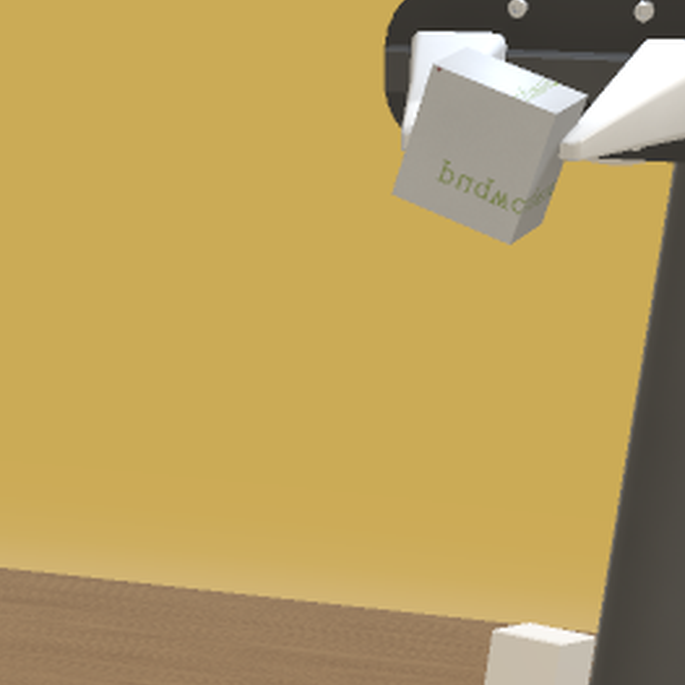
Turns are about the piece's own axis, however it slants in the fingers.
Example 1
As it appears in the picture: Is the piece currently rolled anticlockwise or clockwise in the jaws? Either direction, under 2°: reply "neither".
clockwise
